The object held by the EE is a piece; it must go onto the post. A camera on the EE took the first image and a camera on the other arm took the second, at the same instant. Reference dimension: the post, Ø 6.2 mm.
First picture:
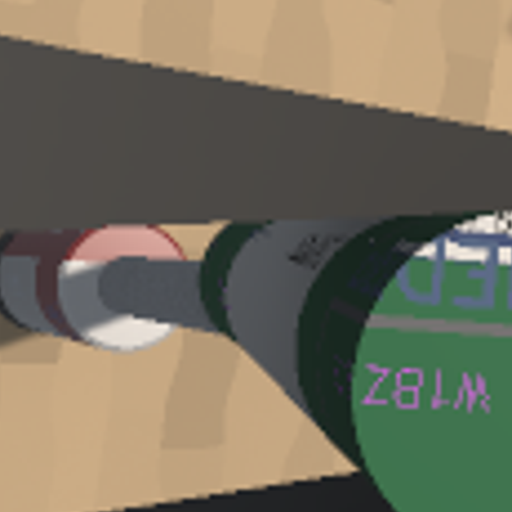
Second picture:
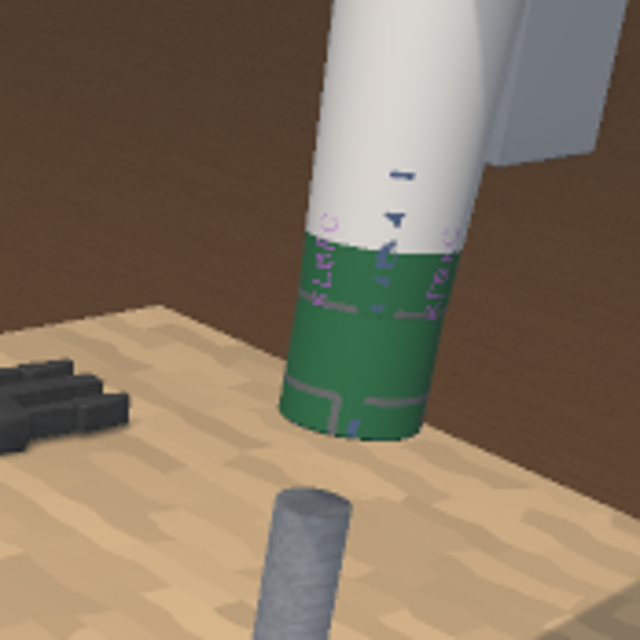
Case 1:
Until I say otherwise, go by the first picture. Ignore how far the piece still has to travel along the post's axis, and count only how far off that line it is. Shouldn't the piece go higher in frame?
No

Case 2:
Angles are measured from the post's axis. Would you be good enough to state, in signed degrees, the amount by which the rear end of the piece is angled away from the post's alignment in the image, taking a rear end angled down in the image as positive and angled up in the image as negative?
+4°

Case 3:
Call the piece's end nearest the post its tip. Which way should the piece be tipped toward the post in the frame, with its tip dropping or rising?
dropping

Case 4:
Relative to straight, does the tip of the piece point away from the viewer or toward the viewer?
away

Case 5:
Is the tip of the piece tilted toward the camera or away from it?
away

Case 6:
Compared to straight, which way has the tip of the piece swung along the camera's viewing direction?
Away from the camera
